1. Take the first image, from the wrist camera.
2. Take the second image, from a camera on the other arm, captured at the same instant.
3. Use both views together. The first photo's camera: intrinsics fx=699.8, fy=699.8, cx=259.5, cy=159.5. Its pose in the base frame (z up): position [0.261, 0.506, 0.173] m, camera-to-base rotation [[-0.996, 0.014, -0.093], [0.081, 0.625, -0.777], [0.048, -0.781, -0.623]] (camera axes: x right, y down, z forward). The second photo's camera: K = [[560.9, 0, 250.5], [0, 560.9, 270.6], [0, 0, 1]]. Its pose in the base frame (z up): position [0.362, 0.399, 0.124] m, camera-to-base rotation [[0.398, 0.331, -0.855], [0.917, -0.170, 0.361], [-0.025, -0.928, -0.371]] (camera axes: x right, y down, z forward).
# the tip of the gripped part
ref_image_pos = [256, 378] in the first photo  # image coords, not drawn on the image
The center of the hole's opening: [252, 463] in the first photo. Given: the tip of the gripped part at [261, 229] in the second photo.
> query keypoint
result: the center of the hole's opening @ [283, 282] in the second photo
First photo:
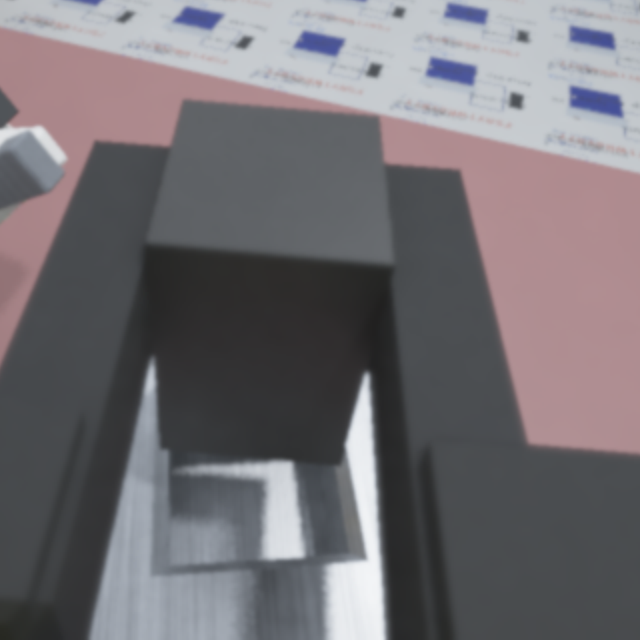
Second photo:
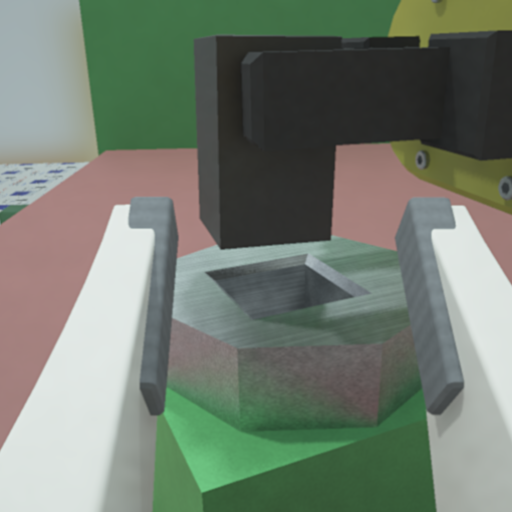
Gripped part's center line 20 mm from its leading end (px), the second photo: [261, 137]

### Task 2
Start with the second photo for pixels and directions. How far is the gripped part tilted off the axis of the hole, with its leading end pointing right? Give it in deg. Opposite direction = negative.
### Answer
-1

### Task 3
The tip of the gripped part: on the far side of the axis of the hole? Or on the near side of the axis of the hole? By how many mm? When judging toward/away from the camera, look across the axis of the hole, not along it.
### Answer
Near side, 2 mm
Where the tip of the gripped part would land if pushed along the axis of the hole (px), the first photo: [252, 430]
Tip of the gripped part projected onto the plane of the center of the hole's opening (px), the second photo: [262, 285]

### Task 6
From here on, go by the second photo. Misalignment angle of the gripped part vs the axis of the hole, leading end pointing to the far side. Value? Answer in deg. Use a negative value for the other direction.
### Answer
-1

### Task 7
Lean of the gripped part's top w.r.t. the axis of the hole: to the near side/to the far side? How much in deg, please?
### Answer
Far side, 1°
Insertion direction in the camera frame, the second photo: [0.03, 0.93, 0.37]
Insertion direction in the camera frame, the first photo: [-0.05, 0.78, 0.62]
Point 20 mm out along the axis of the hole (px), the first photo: [259, 385]

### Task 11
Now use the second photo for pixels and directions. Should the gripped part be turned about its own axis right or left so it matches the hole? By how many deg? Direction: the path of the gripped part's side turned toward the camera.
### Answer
Right, 9°
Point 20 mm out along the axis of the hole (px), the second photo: [283, 198]
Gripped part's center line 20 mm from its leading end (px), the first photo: [265, 288]

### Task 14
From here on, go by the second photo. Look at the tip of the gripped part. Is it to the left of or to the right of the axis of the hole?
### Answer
Left

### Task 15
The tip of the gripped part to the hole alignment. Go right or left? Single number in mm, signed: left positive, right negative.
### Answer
-5
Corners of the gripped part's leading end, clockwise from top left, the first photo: [186, 305], [337, 318], [340, 467], [159, 450]

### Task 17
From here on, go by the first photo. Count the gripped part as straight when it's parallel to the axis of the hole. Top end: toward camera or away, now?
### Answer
toward
